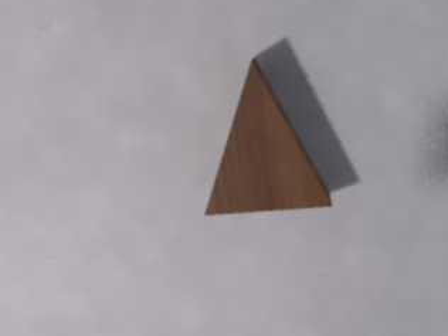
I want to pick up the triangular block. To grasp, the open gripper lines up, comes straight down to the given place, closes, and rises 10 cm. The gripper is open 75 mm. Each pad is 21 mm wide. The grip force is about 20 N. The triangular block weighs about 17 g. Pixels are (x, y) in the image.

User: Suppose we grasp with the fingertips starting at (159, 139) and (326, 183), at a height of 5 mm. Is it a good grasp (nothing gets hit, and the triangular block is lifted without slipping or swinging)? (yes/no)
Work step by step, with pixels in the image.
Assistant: Way in: a finger hits the triangular block at (327, 198).
Answer: no
